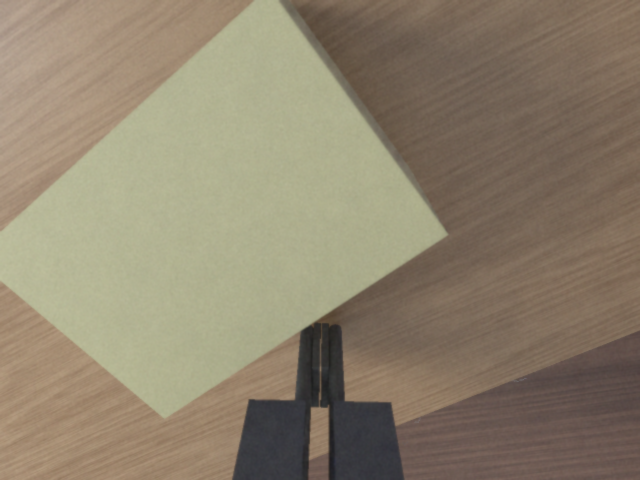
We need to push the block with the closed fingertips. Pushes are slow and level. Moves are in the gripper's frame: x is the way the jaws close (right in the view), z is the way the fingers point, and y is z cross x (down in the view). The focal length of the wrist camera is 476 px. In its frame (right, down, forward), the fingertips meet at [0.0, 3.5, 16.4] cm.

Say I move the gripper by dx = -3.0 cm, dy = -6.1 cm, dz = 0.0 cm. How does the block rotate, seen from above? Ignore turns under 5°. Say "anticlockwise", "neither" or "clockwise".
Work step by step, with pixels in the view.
The push goes from [321, 341] to [220, 168].
In the view, it goes mostly up.
The center of mass is at [229, 204]. Projected to the push's height, it's at [241, 181].
The push's line passes left of the center of mass.
Pushing up, left of the center of mass, turns it clockwise.
Answer: clockwise

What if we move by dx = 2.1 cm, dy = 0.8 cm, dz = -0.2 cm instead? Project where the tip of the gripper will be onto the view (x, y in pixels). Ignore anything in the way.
[381, 364]

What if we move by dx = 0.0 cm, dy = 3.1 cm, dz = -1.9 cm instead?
[318, 452]

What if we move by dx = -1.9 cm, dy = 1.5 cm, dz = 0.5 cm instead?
[268, 365]
